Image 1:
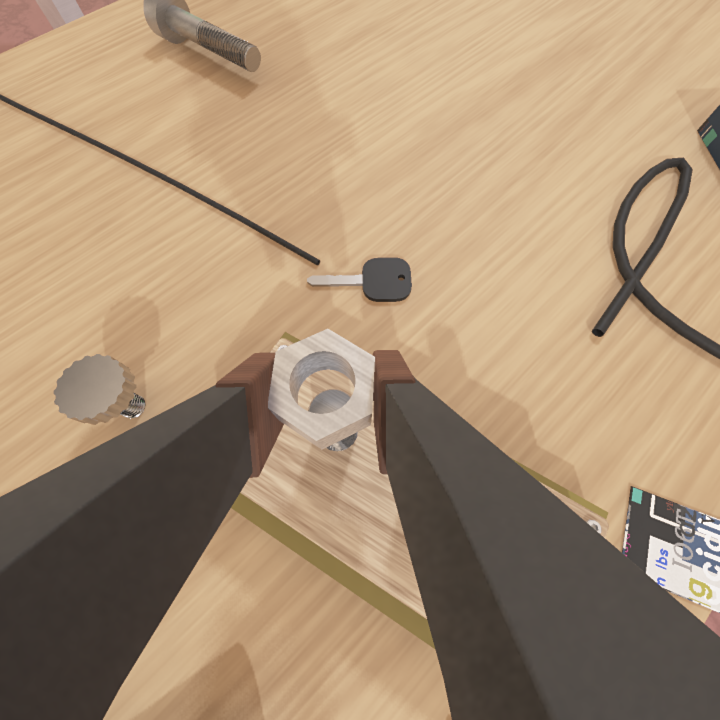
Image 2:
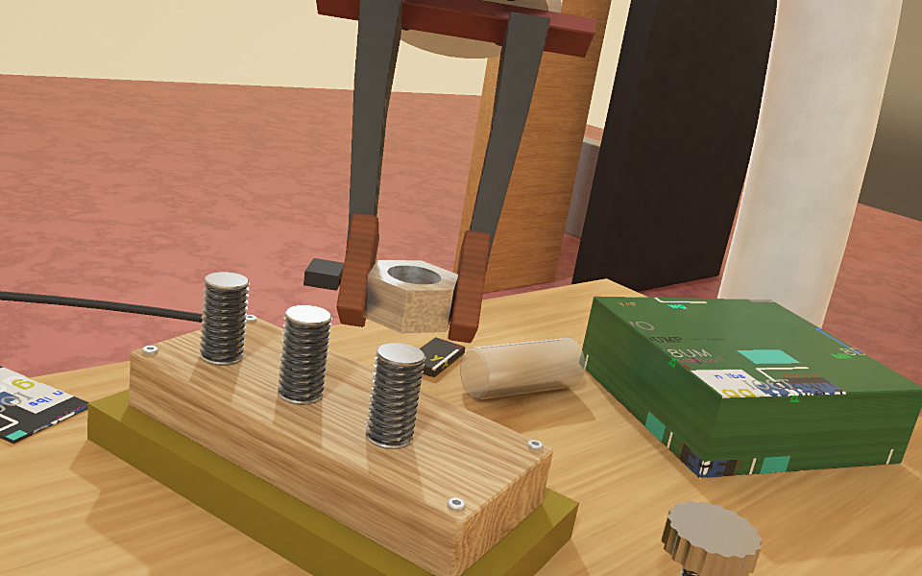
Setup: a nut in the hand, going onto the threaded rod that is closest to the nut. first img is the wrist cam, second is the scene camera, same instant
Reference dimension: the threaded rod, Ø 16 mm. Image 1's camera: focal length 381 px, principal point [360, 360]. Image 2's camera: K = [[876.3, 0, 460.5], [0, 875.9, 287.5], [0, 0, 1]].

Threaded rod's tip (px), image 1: [332, 411]
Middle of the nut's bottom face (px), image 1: [327, 396]
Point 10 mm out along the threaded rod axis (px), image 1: [329, 403]
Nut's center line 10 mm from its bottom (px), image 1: [323, 385]
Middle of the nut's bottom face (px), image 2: [408, 316]
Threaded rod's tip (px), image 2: [401, 352]
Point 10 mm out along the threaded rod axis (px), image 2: [405, 323]
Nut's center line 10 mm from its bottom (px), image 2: [412, 285]
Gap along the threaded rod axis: 12.9 mm
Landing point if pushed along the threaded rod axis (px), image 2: [402, 354]
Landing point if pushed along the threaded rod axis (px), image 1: [330, 408]
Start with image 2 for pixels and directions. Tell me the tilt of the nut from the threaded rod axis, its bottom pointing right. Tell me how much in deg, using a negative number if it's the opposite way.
0
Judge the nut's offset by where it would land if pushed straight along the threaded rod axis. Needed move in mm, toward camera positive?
-1.0 mm
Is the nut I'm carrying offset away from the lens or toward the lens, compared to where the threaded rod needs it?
It's offset toward the lens.
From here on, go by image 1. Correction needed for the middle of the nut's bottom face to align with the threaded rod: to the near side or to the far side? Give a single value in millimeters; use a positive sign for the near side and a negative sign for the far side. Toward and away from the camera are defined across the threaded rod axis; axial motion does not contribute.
1.2
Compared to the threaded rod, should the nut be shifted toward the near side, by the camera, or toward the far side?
Toward the near side, 1.2 mm.
